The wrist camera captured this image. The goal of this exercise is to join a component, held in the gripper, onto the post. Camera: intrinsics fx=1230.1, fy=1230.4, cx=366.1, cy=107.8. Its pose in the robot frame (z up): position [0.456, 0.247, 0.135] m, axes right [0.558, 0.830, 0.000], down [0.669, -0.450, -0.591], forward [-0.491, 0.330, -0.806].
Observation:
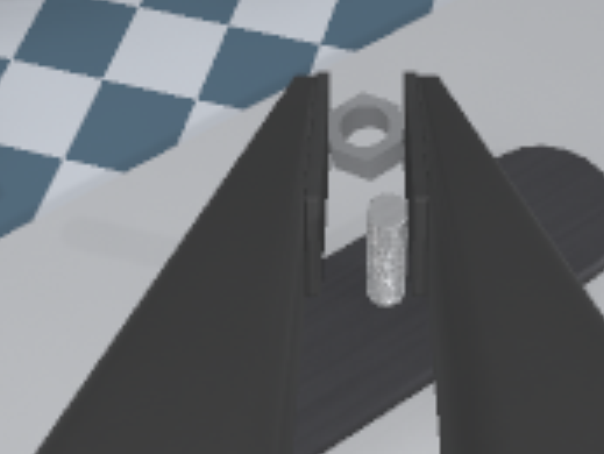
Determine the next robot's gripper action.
Swing the component's top 4.9 deg right, pivoting on its bottom. Move the component 2.8 mm right and 3.3 mm towards the camera. Then slide it straight on.

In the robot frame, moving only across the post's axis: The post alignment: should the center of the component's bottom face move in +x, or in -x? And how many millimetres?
+x, 4.3 mm

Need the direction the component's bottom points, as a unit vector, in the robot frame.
[0.04, 0.07, -1.00]

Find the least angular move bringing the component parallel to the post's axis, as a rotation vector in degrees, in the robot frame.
[-4, 3, 0]

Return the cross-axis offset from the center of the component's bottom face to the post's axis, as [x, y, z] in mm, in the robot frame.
[4.3, 0.4, 0.0]

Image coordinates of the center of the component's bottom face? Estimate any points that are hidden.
[368, 147]

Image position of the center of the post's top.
[388, 210]

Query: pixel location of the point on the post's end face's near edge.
[387, 228]

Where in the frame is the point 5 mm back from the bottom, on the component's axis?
[365, 126]

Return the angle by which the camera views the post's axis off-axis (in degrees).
31.5 deg

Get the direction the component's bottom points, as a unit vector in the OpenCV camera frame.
[0.09, 0.59, 0.81]

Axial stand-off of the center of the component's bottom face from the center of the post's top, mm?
10.5 mm

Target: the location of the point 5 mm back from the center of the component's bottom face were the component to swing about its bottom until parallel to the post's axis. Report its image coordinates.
[368, 126]

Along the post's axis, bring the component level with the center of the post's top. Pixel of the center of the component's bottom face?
[368, 190]

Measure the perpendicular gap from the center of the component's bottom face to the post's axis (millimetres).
4.3 mm
